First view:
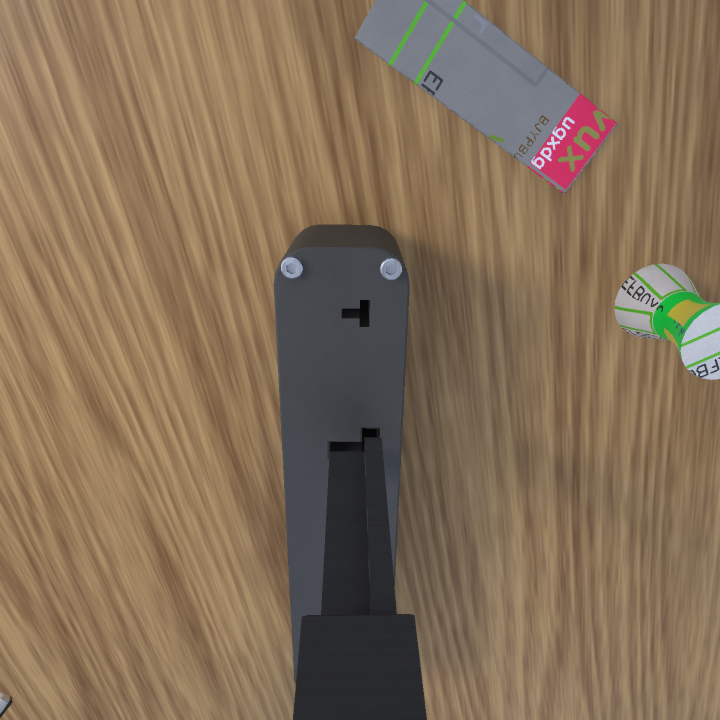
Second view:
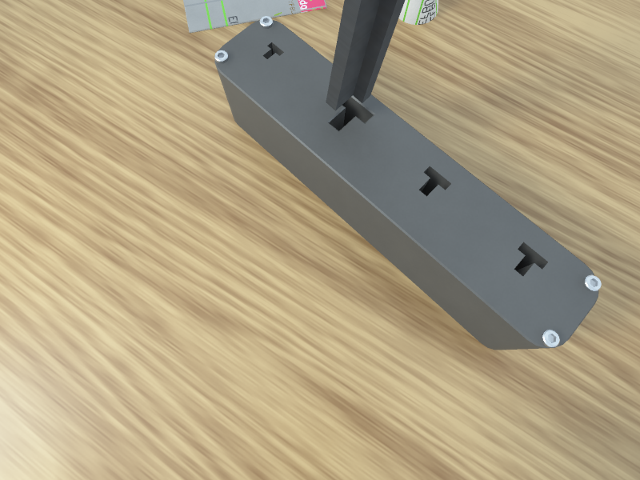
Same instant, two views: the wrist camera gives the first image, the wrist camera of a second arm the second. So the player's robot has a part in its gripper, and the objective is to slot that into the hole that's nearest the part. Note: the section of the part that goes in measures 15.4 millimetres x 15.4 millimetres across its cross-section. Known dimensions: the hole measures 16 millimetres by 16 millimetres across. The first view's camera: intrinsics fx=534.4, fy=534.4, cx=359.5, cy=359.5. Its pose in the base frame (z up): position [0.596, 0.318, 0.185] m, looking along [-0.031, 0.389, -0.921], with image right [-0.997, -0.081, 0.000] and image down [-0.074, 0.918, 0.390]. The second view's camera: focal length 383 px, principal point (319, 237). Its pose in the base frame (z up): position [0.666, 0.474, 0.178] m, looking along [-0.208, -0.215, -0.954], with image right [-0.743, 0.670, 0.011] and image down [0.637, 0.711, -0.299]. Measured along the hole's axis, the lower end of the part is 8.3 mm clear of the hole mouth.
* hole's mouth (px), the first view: (354, 450)
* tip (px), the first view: (355, 456)
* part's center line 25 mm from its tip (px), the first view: (356, 517)
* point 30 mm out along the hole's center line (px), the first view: (353, 512)
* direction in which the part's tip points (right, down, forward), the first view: [-0.02, -0.48, 0.88]
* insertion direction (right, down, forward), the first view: [0.00, -0.39, 0.92]
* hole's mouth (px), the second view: (347, 114)
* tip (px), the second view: (343, 96)
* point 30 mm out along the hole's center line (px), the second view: (353, 61)
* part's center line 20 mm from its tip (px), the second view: (351, 62)
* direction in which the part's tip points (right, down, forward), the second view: [-0.09, 0.25, 0.96]
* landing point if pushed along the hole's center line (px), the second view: (341, 109)
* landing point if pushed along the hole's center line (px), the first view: (355, 441)
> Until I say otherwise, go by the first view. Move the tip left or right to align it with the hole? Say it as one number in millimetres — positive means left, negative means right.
0
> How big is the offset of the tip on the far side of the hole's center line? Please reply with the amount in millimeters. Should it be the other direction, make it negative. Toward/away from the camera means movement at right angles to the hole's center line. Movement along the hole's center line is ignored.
-3
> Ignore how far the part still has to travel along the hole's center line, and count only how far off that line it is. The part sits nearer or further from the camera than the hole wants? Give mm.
Nearer, 3 mm.
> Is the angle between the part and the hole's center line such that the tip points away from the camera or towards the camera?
towards
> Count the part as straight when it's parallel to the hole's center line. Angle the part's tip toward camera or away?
away
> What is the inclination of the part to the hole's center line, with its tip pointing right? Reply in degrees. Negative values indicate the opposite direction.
-1
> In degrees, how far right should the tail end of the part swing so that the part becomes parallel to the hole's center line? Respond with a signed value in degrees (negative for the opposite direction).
-1
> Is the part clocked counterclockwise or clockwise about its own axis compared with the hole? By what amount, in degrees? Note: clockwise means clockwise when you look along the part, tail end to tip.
1° counterclockwise
